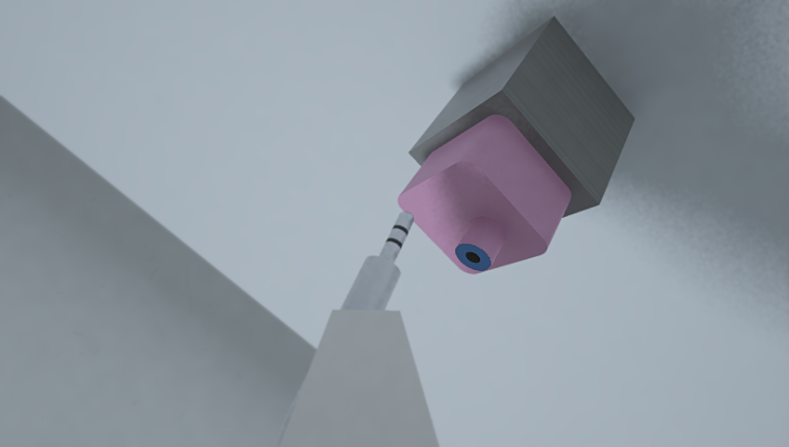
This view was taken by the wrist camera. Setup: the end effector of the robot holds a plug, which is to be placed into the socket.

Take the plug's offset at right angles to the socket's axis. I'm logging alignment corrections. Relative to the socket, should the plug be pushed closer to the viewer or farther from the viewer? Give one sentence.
It should be pushed farther from the viewer.

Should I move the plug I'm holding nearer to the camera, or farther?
I should move it farther.

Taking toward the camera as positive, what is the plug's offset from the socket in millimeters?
21 mm

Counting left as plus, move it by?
-18 mm

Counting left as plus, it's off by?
18 mm

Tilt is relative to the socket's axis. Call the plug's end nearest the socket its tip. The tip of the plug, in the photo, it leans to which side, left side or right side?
left

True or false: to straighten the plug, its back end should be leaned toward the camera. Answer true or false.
true

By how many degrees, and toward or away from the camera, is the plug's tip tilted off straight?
3.2 degrees, toward the camera.
